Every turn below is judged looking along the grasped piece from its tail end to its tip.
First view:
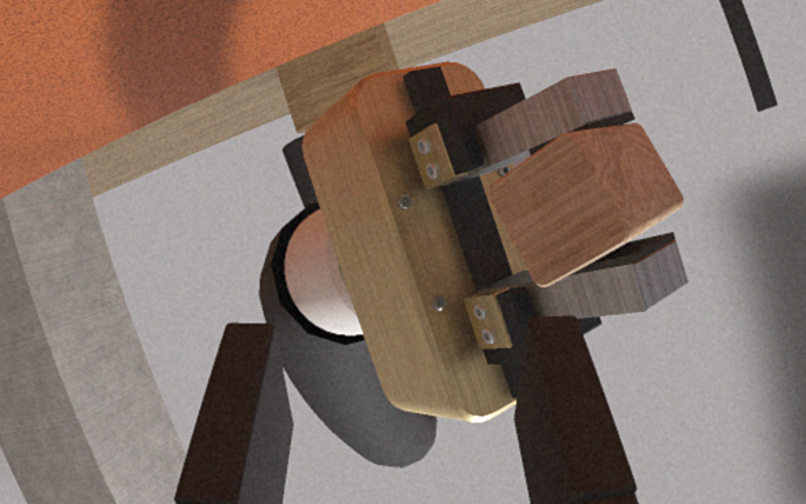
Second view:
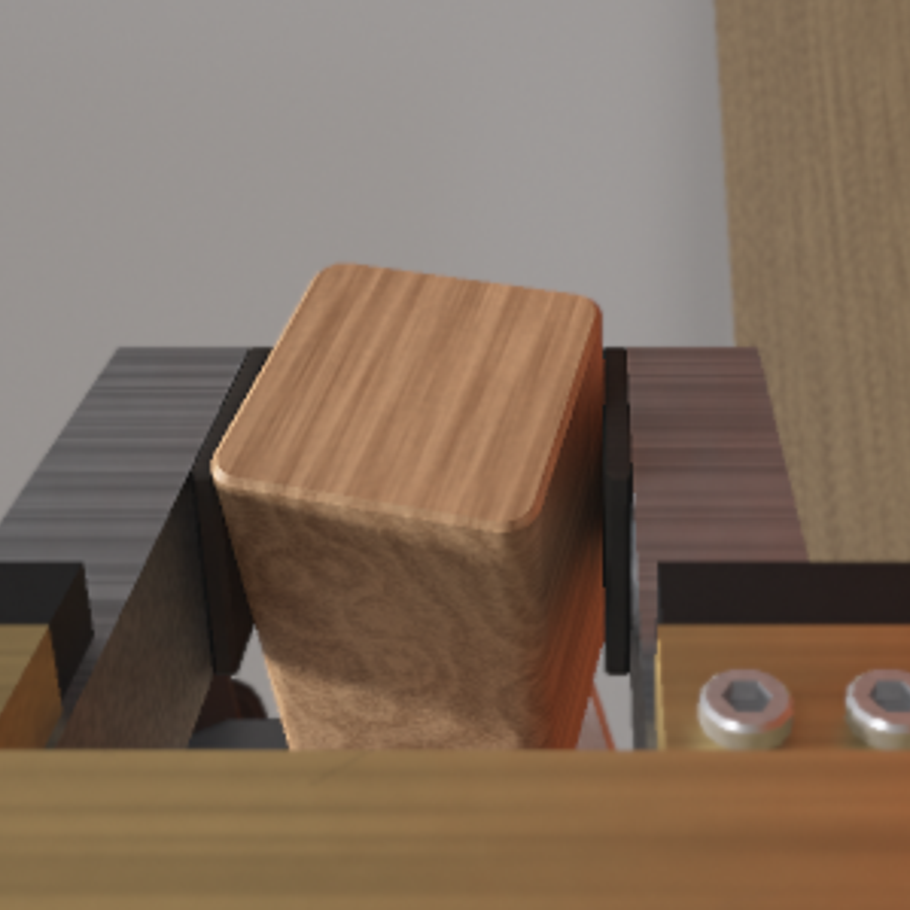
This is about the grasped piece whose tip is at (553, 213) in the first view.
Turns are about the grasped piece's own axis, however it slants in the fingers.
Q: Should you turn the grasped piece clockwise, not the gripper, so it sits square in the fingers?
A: No
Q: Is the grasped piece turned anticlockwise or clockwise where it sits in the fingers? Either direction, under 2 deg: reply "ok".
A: Clockwise
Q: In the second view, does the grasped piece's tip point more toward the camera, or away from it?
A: Away
